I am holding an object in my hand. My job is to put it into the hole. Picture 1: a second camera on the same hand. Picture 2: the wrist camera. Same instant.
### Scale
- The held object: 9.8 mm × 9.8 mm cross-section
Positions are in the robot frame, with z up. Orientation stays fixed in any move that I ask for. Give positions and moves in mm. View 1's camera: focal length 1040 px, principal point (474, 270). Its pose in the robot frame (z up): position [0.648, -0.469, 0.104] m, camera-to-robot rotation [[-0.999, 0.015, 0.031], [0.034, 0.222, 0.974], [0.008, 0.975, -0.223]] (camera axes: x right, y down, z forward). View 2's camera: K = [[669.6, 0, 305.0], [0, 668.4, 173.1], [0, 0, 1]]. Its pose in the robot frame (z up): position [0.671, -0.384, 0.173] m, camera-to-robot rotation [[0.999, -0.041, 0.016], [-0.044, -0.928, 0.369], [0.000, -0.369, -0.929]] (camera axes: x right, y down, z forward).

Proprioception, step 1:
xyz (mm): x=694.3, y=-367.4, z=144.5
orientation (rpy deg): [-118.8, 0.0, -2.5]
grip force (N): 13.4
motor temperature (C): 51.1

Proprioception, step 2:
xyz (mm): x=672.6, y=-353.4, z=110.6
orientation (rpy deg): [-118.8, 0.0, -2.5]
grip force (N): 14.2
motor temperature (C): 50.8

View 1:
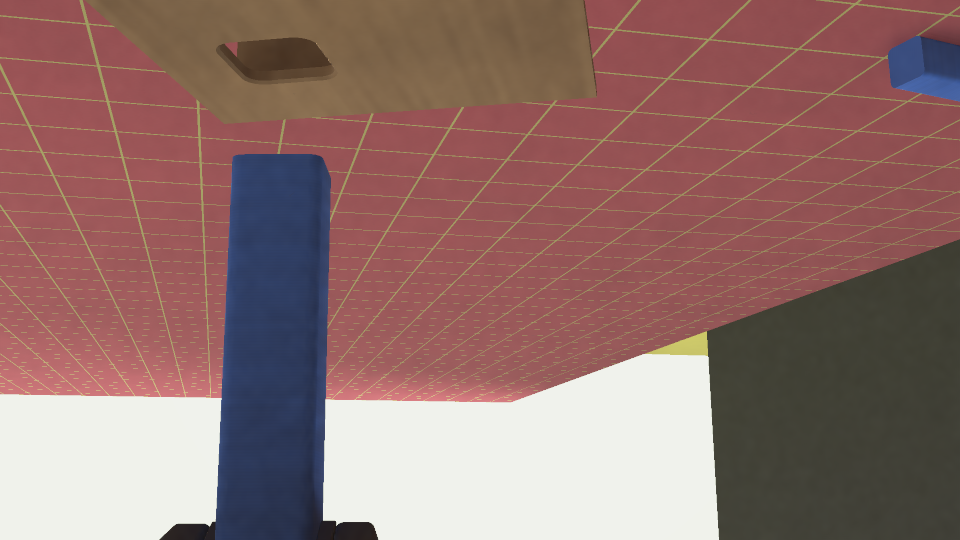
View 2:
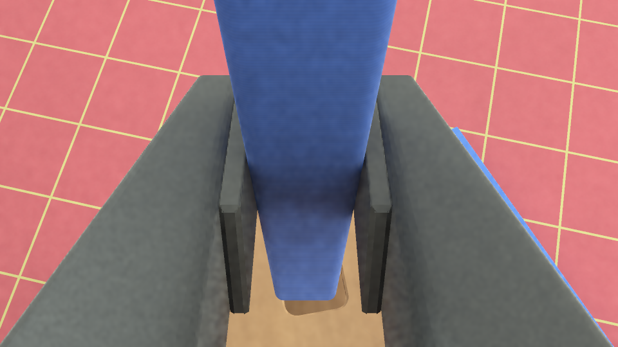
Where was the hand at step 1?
x=694.3, y=-367.4, z=144.5

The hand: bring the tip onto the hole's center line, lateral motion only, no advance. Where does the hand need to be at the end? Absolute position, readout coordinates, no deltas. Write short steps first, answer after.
Now at x=672.6, y=-353.4, z=110.6
Move by x=1.3, y=1.1, z=0.0
x: 672.6 + 1.3 = 673.9
y: -353.4 + 1.1 = -352.3
z: 110.6 + 0.0 = 110.6
Answer: x=673.9, y=-352.3, z=110.6

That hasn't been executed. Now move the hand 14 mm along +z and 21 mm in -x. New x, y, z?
x=651.6, y=-353.4, z=124.6
